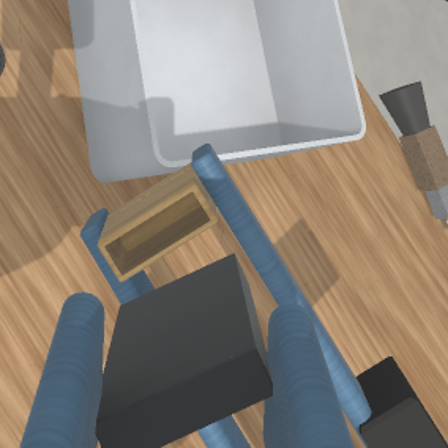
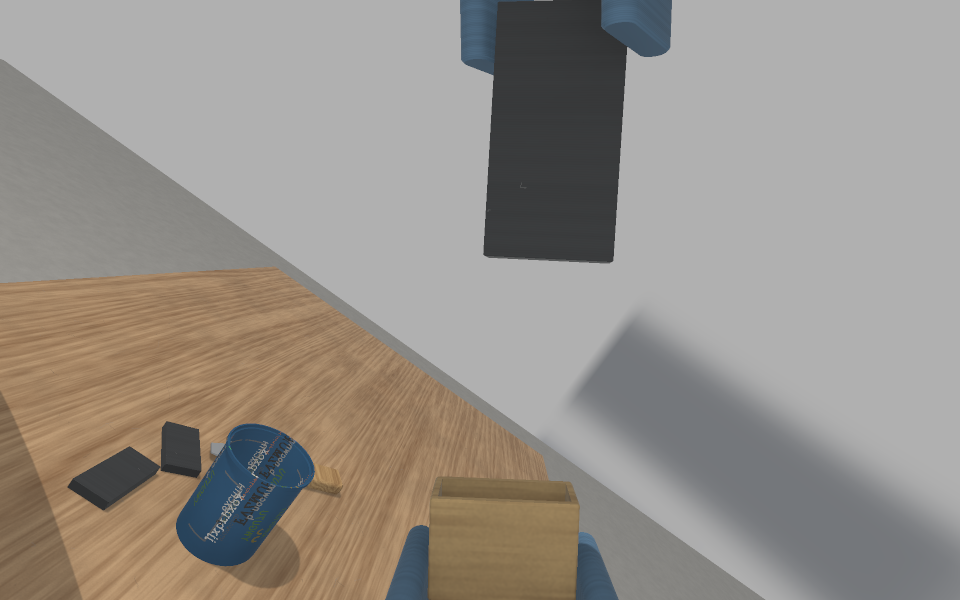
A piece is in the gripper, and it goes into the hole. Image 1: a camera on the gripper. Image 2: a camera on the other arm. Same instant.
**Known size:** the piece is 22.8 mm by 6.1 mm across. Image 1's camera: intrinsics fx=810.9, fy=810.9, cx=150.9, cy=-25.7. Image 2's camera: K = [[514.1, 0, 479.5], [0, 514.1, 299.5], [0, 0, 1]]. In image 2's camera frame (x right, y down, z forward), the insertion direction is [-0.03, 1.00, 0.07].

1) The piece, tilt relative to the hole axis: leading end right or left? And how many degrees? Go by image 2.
1.4° left
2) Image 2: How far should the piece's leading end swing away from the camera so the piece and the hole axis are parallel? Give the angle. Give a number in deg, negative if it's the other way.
2.4
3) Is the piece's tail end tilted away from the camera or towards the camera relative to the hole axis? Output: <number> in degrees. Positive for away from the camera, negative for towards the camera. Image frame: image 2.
2.4
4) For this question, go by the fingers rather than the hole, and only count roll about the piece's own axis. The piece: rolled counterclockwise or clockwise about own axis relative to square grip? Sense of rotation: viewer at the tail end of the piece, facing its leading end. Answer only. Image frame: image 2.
counterclockwise
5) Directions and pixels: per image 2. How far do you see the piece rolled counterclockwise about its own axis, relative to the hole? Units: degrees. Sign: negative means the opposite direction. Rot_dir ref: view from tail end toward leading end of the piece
-7.3
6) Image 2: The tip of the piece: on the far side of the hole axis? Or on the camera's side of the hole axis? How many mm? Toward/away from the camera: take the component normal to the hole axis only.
1 mm to the camera's side
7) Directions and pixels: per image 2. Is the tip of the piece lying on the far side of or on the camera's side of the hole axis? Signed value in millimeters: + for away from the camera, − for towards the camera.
-1
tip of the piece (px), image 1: (184, 294)
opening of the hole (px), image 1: (157, 233)
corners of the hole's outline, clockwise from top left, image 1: (104, 246), (192, 191), (210, 220), (122, 275)
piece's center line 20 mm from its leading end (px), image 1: (184, 335)
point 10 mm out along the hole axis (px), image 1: (155, 246)
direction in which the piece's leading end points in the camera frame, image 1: [0.04, 0.08, 1.00]
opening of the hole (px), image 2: (504, 489)
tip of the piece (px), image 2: (547, 259)
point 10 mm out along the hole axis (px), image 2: (505, 438)
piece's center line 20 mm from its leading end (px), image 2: (554, 149)
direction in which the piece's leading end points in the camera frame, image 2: [-0.06, 1.00, 0.03]
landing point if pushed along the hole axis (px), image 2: (538, 495)
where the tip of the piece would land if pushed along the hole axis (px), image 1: (184, 225)
